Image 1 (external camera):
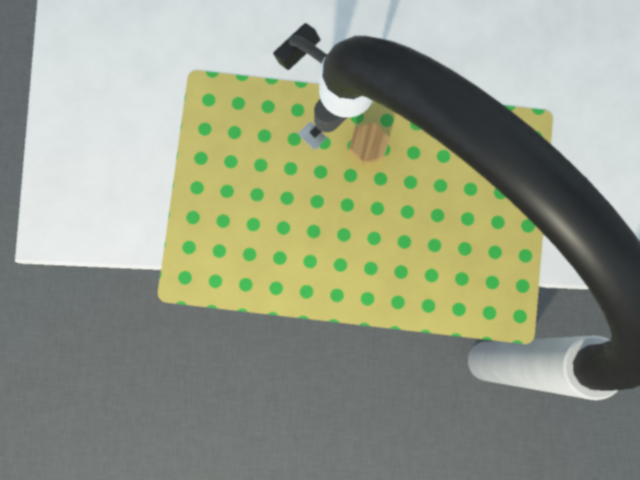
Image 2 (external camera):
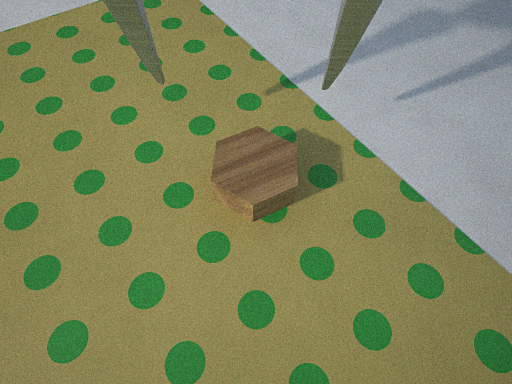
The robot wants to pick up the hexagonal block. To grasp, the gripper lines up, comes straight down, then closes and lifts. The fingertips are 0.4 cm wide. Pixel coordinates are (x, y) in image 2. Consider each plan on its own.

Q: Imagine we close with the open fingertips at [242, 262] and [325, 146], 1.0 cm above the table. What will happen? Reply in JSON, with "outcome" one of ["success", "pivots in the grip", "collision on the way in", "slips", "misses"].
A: {"outcome": "slips"}

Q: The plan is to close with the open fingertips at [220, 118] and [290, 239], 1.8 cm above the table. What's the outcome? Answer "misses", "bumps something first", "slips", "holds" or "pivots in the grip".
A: holds

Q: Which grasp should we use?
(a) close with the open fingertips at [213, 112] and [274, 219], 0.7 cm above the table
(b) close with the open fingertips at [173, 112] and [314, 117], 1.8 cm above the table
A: (a)

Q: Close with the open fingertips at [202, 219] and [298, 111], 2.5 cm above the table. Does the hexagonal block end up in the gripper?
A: No

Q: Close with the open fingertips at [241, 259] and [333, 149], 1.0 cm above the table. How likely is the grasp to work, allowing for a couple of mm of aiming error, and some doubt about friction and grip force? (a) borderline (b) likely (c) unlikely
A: c

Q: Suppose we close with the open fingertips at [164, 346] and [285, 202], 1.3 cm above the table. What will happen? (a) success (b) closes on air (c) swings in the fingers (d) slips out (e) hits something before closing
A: e

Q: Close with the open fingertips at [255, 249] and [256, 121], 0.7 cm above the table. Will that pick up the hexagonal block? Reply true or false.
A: true

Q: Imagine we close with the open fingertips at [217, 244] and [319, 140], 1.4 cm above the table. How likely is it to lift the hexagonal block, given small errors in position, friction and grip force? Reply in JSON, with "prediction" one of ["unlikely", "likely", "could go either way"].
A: {"prediction": "could go either way"}

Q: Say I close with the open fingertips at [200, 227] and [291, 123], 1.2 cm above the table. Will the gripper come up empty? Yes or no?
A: No
